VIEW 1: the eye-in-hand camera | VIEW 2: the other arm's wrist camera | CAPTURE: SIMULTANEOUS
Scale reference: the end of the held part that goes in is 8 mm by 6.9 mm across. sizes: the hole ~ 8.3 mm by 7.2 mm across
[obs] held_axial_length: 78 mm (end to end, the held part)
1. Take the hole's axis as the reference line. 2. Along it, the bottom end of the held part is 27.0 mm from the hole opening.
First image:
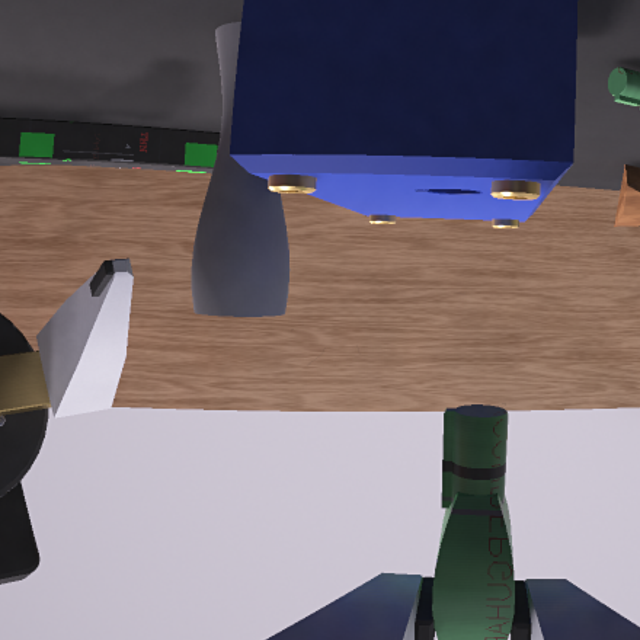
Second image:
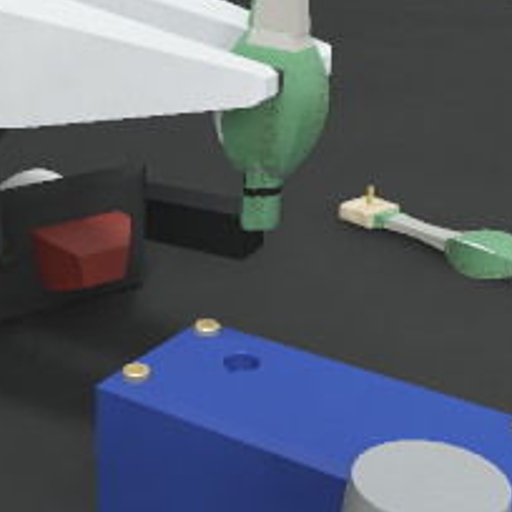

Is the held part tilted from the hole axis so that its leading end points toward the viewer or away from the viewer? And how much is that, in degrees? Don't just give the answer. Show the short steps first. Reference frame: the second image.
If it were straight, the held part would be seen about 70° from end-on
It's seen about 68° from end-on
Its rear end leans 70 - 68 = 2° toward the viewer, so its leading end points away from the viewer
So: 2° away

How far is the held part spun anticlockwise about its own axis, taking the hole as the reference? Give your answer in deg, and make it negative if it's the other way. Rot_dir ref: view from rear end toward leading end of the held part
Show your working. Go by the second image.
Across its leading end, its midline runs from x=242, y=218 to x=274, y=227
Matched to the hole, that would run from x=242, y=218 to x=274, y=227
So it's rolled about 0°
So: 0

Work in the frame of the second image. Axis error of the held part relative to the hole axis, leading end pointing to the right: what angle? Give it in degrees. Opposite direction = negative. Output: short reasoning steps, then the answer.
Leading end at x=258, y=223
30 mm back along its center line: x=274, y=58
If it were straight, that would be at x=268, y=57
The difference has a component of 6.1 px to the right
At about 5.91 px/mm, that's 6.1 / 5.91 = 1.0 mm
Its rear end leans asin(1.0 / 30) = 2° that way, so its leading end points to the left
So: -2

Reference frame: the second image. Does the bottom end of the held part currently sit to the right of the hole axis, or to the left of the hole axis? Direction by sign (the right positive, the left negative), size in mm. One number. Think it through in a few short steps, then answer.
Leading end at x=258, y=223, hole at x=241, y=361
Gap along the axis ≈ 27.0 mm
Pushed straight in, it lands at x=250, y=352
Its miss has a component of 8.7 px to the right
Scale that way ≈ 5.15 px/mm
Offset = 8.7 / 5.15 = 1.7 mm
So: 1.7

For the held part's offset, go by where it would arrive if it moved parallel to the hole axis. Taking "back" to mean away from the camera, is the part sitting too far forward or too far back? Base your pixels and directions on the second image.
too far back

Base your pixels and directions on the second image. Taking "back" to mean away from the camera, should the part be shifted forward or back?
forward
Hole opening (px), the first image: x=454, y=192
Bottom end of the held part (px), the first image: x=480, y=410
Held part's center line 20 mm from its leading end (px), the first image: x=475, y=555
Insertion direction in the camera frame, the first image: [0.04, -1.00, -0.06]
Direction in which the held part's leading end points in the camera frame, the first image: [0.04, -0.99, -0.10]
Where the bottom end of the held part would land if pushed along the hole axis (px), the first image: x=489, y=192

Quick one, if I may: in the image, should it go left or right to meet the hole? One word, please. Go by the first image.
left

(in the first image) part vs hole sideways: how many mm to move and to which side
4.3 mm, left
